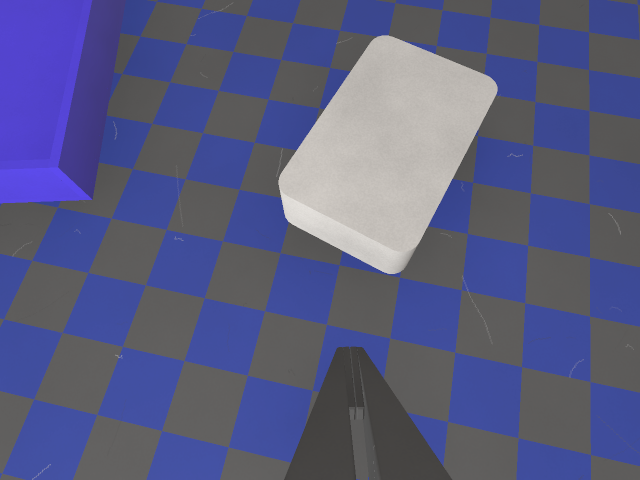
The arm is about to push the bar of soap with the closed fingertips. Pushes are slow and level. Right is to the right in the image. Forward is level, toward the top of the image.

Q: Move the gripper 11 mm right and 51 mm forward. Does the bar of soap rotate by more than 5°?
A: No

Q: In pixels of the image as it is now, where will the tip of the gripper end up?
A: (372, 227)

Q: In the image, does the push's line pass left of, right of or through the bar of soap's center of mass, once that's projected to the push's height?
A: Through it
